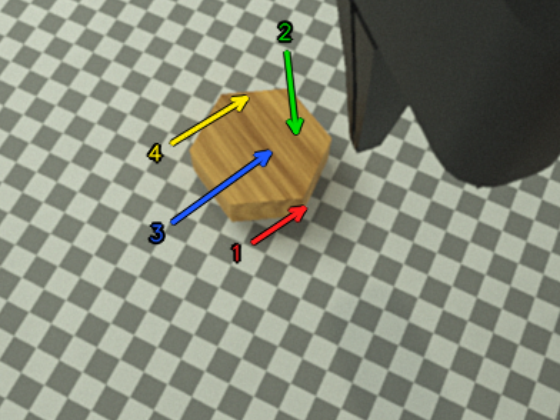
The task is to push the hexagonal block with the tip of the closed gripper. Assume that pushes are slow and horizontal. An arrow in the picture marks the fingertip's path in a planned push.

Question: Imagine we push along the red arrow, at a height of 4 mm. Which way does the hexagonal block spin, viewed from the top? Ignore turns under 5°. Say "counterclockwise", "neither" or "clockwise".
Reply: counterclockwise
